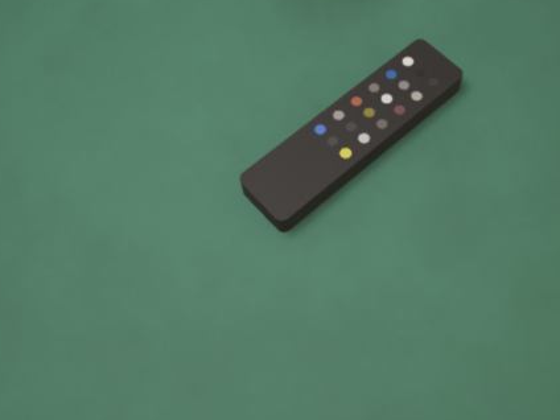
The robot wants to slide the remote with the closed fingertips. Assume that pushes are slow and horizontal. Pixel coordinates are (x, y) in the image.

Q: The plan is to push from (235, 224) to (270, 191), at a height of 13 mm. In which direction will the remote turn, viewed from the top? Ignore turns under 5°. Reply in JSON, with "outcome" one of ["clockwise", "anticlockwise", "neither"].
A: {"outcome": "neither"}
